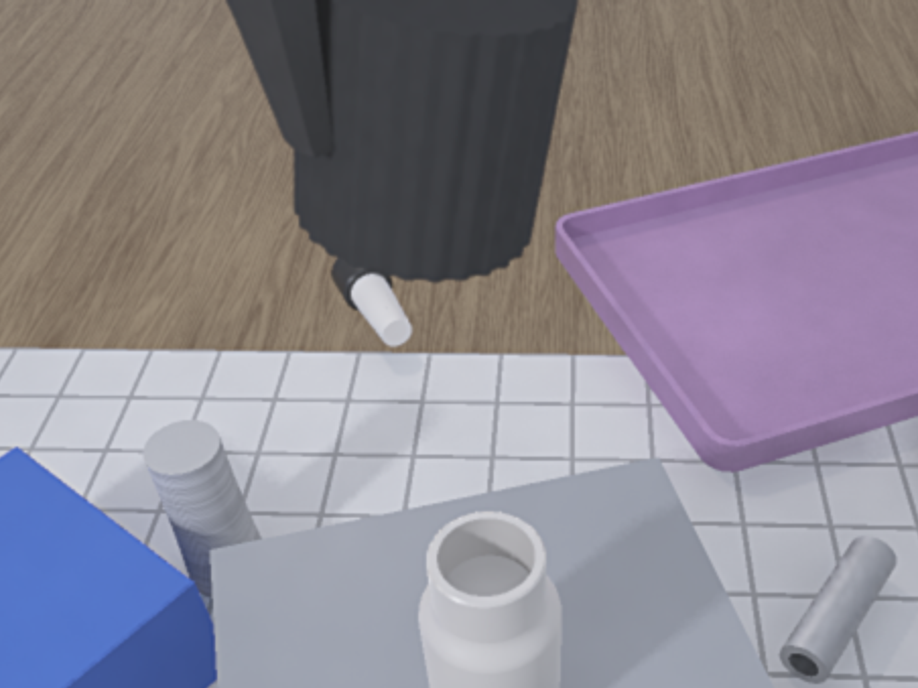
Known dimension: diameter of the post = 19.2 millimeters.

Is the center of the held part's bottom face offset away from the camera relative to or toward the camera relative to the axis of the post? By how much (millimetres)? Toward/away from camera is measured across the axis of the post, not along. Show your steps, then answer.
Leading end at (415, 214), post at (486, 556)
Gap along the axis ≈ 64.6 mm
Pushed straight on, it lands at (455, 577)
Its miss has a component of 18.3 px toward the camera
Scale that way ≈ 5.07 px/mm
Offset = 18.3 / 5.07 = 3.6 mm
Answer: toward, 3.6 mm
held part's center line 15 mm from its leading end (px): (429, 73)
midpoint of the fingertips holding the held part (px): (429, 108)
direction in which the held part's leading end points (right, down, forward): [-0.15, 0.69, 0.71]
